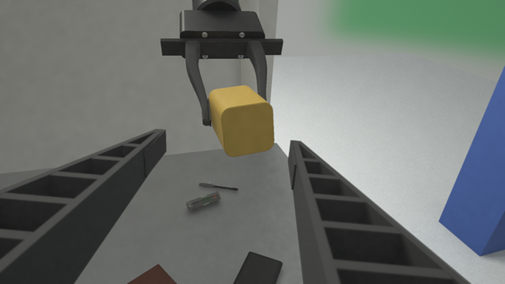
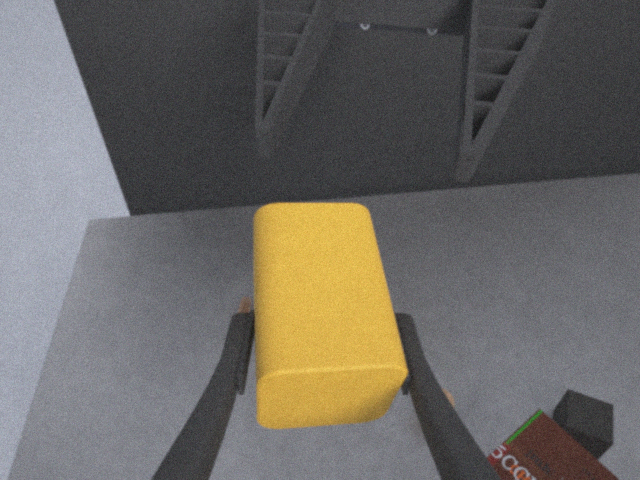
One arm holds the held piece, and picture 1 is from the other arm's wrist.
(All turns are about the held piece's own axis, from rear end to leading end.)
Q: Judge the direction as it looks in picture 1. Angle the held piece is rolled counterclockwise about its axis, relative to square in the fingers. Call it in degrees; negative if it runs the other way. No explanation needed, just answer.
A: 5
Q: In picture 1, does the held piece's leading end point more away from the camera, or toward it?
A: Toward
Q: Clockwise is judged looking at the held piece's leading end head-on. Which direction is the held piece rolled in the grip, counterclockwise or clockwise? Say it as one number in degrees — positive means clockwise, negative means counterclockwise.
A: -5
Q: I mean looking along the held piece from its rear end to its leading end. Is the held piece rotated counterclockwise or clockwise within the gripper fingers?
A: Clockwise
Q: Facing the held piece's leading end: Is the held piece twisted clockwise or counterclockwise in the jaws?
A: Counterclockwise
